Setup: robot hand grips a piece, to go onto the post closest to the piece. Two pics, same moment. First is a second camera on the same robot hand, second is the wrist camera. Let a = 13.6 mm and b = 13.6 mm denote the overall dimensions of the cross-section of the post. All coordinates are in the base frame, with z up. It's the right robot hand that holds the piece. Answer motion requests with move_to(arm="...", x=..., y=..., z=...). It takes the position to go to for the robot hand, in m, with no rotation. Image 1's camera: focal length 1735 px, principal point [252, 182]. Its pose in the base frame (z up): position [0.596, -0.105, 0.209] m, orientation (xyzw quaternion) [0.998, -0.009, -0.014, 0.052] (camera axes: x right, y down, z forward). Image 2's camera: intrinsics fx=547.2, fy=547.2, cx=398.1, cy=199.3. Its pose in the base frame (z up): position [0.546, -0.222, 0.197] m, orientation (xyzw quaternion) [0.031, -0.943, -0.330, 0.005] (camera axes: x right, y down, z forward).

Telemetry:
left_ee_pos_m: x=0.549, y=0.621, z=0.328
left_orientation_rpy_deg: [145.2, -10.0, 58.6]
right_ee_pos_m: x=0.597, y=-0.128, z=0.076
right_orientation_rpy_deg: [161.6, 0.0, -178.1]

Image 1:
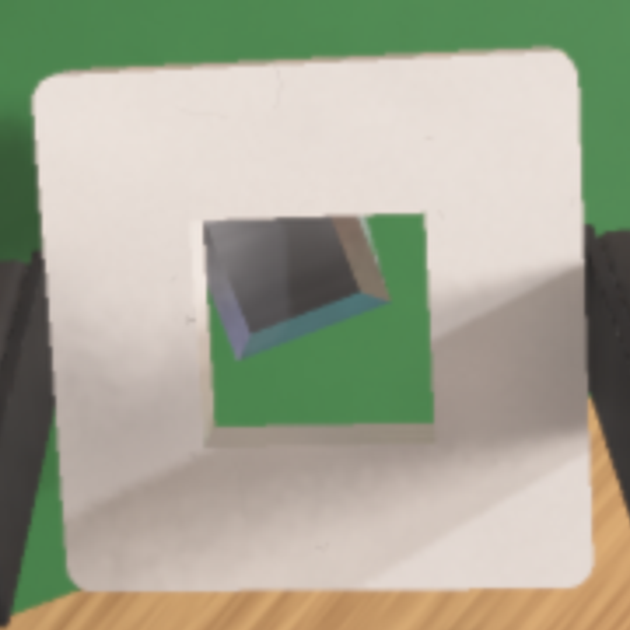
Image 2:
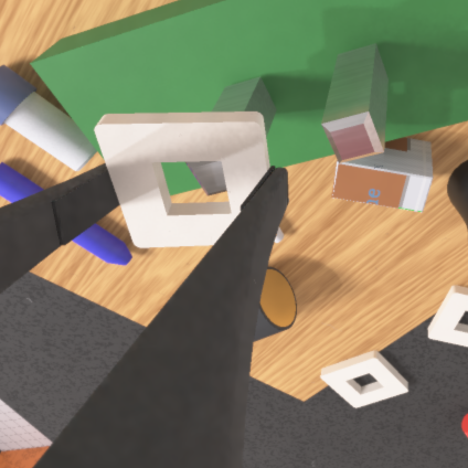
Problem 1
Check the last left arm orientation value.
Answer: [145.2, -10.0, 58.6]
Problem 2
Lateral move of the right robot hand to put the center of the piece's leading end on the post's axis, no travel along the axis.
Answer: move_to(arm="right", x=0.594, y=-0.124, z=0.076)
